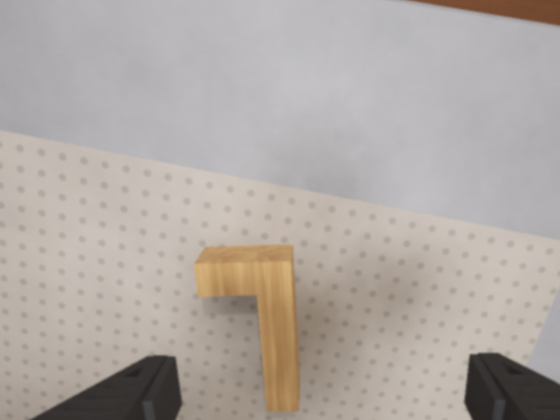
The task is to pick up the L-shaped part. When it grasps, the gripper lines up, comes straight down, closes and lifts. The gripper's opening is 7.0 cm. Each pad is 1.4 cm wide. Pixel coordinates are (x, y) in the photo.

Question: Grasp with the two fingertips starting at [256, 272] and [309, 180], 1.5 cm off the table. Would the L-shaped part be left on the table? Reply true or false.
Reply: true
